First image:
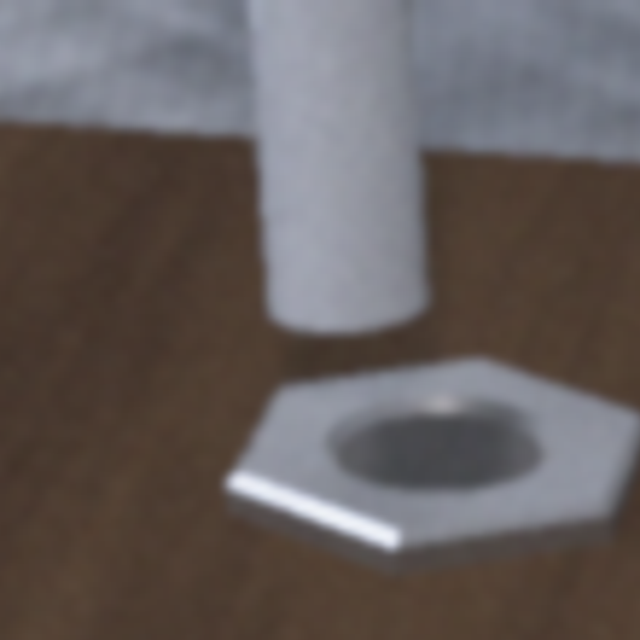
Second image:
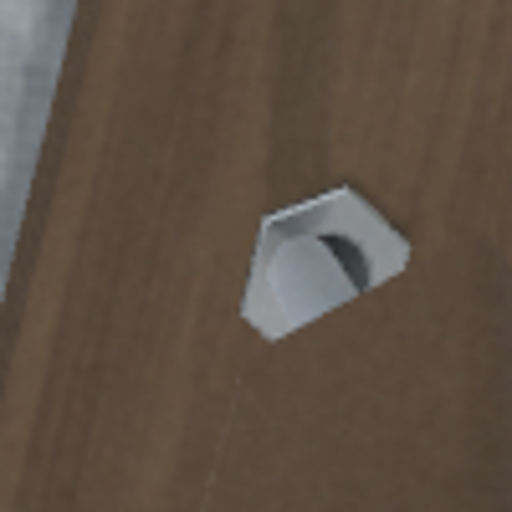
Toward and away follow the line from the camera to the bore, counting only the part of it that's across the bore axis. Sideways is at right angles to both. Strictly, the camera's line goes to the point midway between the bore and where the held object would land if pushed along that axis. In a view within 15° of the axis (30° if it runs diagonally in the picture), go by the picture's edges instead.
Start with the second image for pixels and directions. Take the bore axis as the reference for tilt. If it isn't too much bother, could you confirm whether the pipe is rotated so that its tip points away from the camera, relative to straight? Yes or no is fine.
Yes
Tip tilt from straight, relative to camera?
5° away from the camera.
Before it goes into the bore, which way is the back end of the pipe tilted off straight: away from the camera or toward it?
The back end is tilted 5° toward the camera.
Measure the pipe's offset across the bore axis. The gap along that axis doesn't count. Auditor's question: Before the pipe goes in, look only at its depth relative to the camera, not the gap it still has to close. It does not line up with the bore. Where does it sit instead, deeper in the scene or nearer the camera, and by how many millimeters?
Nearer the camera, 4.3 mm
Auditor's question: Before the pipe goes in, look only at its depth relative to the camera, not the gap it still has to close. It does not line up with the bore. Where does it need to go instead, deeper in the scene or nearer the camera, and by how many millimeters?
Deeper in the scene, 4.3 mm
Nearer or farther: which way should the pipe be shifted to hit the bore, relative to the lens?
Farther
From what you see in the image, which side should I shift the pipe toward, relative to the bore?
The right
